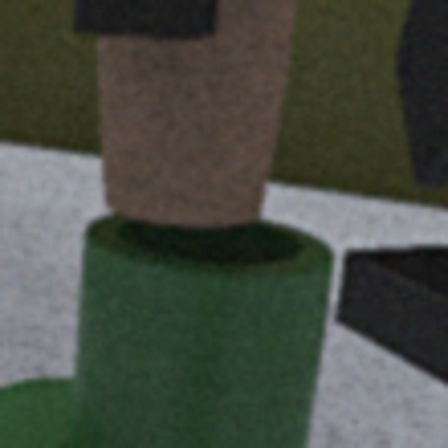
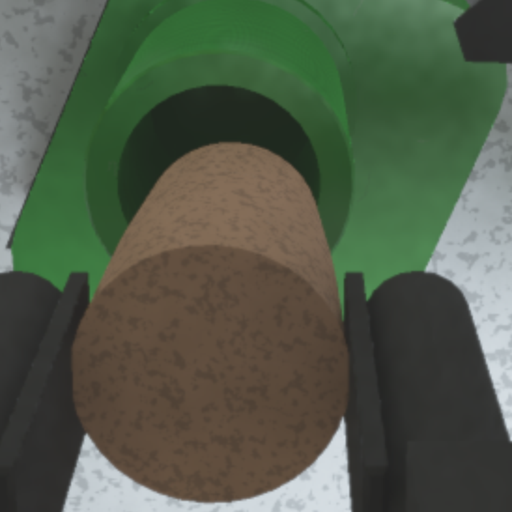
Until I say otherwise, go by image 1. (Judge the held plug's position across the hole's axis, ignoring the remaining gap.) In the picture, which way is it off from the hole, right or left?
left

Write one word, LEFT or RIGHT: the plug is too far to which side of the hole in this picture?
LEFT

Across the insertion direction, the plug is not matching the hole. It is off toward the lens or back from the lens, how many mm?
Toward the lens, 0.9 mm.

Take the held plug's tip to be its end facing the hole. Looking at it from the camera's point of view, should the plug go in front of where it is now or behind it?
behind

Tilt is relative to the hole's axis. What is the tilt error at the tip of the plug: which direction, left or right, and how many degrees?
Right, 1.6°

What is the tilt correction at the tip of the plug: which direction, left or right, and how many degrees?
Left, 1.6°

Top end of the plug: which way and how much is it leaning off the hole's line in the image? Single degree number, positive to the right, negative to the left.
-1.6°
